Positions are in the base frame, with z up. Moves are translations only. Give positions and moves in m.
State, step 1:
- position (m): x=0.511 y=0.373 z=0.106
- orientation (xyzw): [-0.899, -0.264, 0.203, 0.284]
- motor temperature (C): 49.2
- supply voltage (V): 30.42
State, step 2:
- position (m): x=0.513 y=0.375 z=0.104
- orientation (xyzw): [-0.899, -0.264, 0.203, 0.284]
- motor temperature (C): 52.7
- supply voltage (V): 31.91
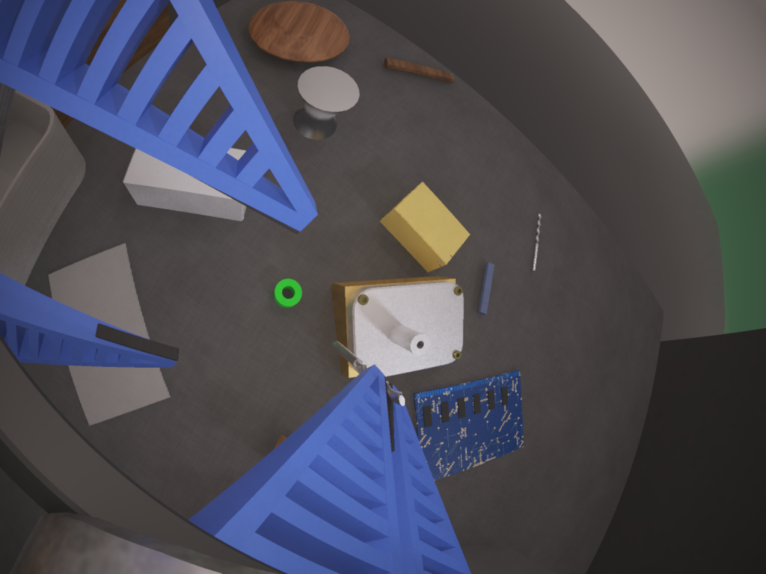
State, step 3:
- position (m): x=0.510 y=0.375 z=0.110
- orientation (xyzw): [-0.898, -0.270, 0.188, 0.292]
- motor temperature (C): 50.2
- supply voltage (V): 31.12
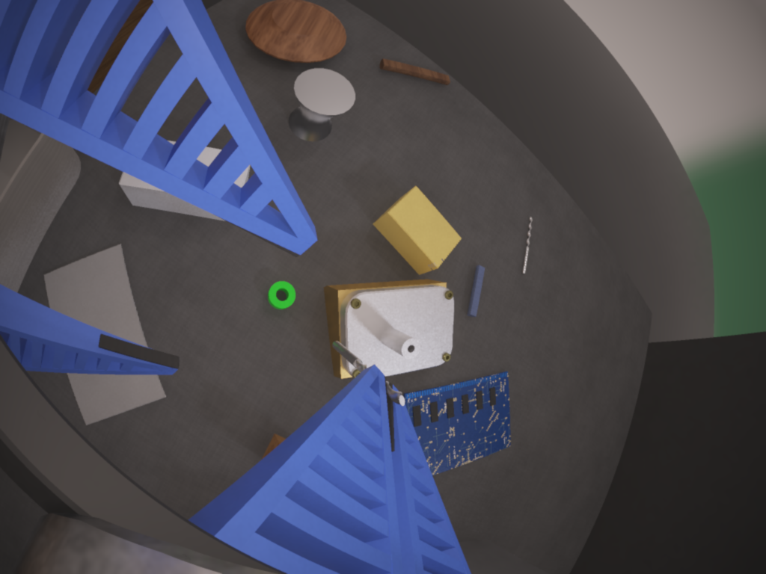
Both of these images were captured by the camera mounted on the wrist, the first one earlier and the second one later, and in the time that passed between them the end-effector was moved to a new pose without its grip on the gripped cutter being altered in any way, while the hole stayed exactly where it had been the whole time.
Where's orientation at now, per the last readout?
[-0.898, -0.270, 0.188, 0.292]
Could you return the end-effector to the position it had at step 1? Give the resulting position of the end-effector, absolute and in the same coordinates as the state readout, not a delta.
x=0.511 y=0.373 z=0.106
